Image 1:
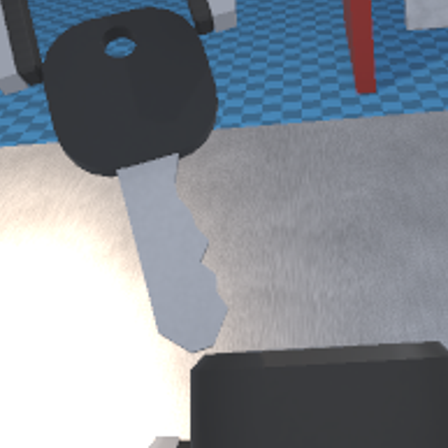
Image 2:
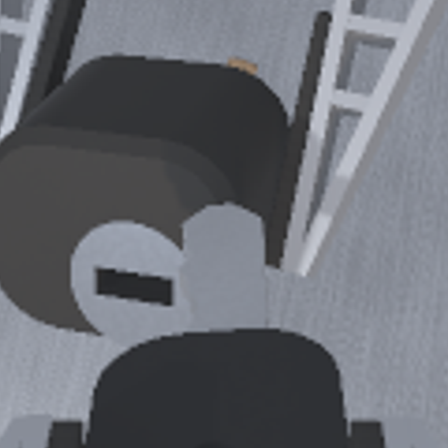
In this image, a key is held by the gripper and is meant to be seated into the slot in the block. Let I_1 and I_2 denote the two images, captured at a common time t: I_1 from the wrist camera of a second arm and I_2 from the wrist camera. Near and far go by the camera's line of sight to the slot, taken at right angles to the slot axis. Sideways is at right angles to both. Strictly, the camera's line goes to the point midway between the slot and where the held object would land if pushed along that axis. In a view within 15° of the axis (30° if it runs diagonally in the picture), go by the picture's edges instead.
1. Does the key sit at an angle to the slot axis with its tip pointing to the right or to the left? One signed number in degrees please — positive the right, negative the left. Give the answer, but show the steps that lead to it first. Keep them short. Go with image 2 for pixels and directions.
Tip at (221, 216)
30 mm back along its center line: (218, 426)
If it were straight, that would be at (106, 402)
The difference has a component of 106.7 px to the right
At about 14.01 px/mm, that's 106.7 / 14.01 = 7.6 mm
Its rear end leans asin(7.6 / 30) = 15° that way, so its tip points to the left
=> -15
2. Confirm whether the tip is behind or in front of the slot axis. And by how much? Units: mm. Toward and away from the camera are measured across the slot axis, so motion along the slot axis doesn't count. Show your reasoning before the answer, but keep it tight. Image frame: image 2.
Image 2: tip at (221, 216), slot at (133, 286)
Image 1: tip at (202, 349), slot at (292, 349)
Let g be the gap along the axis, d the offset away from image 2's camera, and s the offset to the right in image 2
s ≈ 3.4 mm
In image 2 it looks -10.1 mm out along the axis: 0.59 g + 0.8 d - 0.02 s = -10.1
In image 1 it looks 0.4 mm out along the axis: 1.0 g = 0.4
Solving: g = 0.4 mm, d = -12.8 mm
=> in front, 12.8 mm
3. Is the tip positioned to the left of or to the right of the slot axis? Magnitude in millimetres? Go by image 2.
right, 3.4 mm
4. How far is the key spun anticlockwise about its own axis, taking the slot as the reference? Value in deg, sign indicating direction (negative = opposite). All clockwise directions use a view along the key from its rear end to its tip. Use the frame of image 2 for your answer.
5
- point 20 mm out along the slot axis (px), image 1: (286, 177)
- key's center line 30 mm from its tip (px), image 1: (132, 90)
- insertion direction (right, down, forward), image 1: [0.05, 0.94, -0.35]
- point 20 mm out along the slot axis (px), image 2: (52, 406)
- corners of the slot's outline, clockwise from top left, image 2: (94, 266), (173, 278), (174, 307), (95, 294)
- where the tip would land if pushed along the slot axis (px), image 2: (223, 213)
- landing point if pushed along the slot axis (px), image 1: (202, 354)
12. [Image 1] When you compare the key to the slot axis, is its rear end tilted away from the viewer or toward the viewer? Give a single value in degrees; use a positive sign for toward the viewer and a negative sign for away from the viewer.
-3
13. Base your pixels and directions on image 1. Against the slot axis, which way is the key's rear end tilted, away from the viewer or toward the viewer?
away
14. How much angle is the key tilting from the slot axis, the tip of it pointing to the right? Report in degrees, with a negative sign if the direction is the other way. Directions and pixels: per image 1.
16
